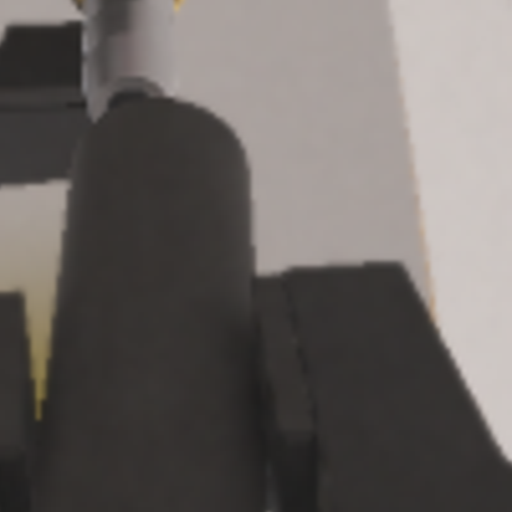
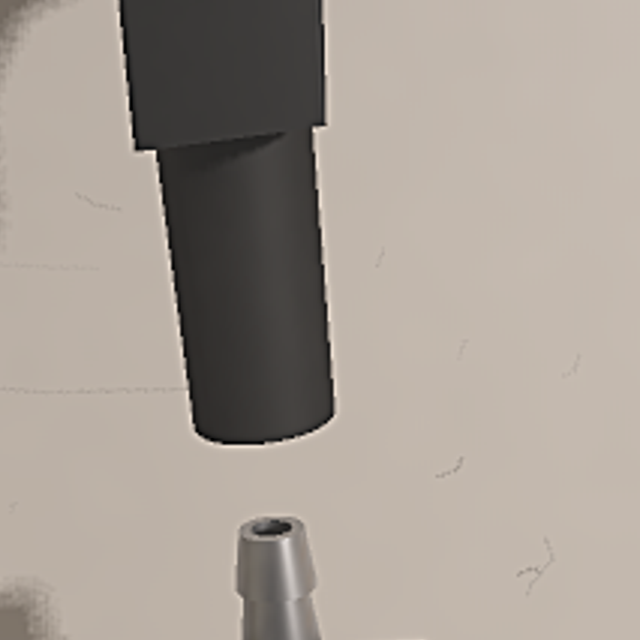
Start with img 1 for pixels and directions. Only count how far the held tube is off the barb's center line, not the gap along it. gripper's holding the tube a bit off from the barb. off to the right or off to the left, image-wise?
to the right
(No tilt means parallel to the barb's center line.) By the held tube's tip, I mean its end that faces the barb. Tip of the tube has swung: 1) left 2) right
2
